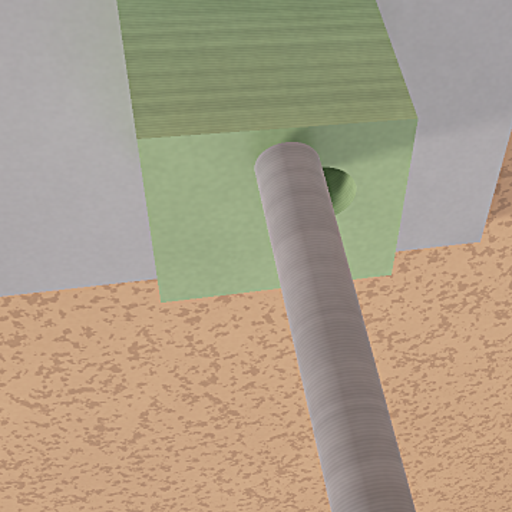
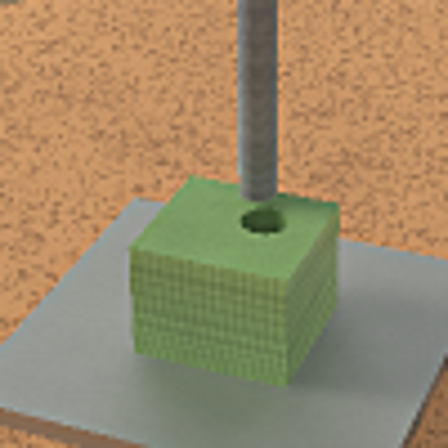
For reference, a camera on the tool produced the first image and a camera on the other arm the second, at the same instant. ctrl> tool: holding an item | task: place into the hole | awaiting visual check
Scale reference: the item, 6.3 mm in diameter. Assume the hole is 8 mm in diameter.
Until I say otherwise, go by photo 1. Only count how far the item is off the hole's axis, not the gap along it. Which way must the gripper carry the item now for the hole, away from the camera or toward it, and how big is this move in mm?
Away from the camera, 6.7 mm.

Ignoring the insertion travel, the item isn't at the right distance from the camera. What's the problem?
It's too close to the camera.

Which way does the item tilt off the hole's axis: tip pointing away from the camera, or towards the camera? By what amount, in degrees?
Towards, 0.2°

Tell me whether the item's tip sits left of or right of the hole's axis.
Left

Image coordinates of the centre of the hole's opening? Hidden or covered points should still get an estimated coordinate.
[318, 194]

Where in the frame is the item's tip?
[287, 165]

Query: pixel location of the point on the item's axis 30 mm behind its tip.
[354, 434]

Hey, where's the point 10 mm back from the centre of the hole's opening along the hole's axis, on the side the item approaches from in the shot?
[338, 270]

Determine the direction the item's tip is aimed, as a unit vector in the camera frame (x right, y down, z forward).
[-0.27, -0.82, 0.50]

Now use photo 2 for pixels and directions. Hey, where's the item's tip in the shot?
[258, 192]

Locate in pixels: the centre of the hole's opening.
[264, 221]

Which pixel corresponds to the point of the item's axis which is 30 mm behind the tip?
[257, 23]

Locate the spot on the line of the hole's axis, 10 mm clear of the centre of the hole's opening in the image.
[265, 166]

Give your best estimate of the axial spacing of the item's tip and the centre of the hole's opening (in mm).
1.4 mm

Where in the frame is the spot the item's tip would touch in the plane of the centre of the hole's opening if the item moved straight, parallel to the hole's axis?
[258, 199]

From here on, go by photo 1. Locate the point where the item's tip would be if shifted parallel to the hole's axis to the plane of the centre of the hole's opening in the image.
[284, 155]
